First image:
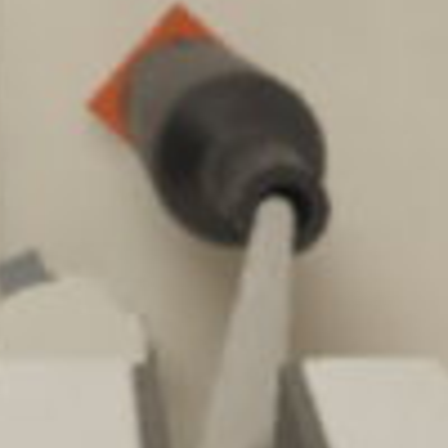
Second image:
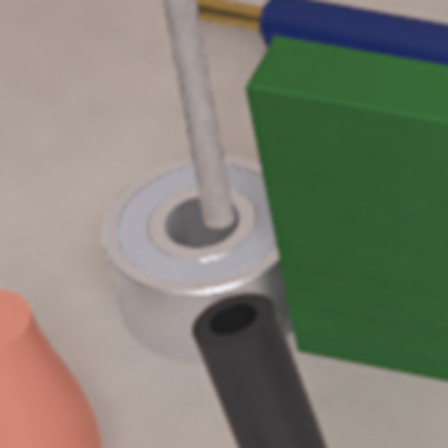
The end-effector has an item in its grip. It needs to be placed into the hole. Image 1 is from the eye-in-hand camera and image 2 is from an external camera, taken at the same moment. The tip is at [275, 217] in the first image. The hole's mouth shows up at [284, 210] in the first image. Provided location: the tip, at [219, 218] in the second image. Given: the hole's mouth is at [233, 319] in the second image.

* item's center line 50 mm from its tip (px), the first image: [266, 281]
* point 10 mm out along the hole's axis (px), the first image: [297, 224]
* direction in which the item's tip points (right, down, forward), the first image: [0.18, -0.12, 0.98]
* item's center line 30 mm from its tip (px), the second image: [186, 41]
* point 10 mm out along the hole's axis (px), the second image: [211, 264]
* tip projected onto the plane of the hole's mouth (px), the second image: [259, 324]
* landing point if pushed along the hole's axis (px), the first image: [253, 191]

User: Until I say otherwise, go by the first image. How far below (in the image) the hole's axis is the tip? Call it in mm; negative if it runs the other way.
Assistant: -2.7

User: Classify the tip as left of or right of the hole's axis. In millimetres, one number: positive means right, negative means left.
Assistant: -4.5

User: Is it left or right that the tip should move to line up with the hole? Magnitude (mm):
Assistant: right, 4.5 mm

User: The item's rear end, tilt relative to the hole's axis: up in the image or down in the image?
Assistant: up

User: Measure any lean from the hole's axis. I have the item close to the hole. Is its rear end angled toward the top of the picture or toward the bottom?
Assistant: Top

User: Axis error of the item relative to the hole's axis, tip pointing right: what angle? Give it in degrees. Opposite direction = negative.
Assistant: 10.2

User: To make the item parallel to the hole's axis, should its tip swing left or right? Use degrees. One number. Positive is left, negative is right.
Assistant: 10.2
